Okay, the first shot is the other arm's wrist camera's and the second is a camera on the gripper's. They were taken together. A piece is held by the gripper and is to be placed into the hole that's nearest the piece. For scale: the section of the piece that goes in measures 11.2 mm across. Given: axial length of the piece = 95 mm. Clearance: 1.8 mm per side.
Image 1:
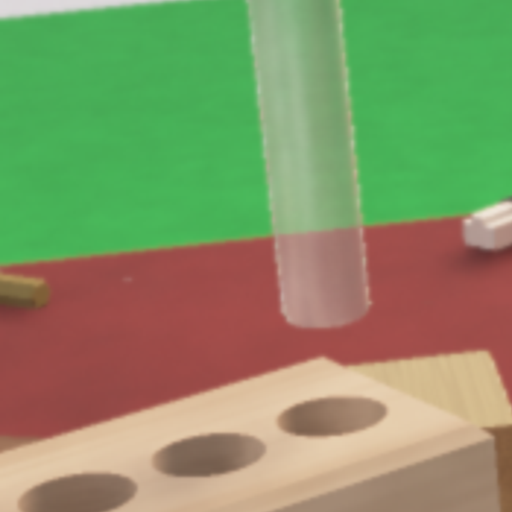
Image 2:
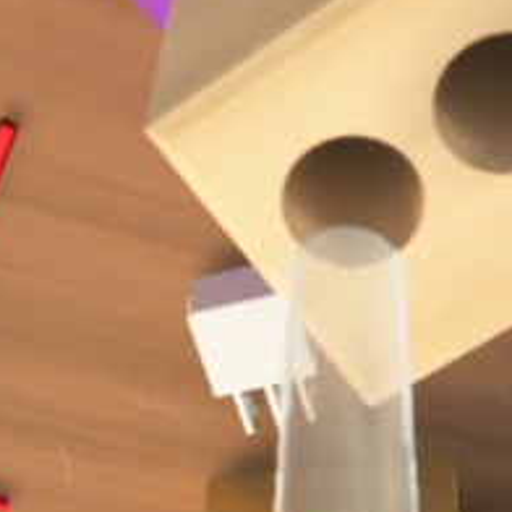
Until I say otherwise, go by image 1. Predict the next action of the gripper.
It's lined up and straight, so guide it straight in.
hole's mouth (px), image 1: (331, 415)
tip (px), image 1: (327, 315)
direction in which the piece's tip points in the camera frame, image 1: [0.09, 0.95, 0.31]
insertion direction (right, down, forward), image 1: [0.09, 0.95, 0.31]
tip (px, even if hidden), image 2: (346, 274)
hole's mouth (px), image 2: (352, 202)
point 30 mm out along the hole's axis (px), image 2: (353, 359)
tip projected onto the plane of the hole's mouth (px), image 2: (346, 208)
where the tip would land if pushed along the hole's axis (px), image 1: (337, 413)
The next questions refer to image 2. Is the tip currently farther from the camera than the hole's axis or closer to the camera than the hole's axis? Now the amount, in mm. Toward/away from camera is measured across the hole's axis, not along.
farther, 0.6 mm
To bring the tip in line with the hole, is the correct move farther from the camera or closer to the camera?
closer
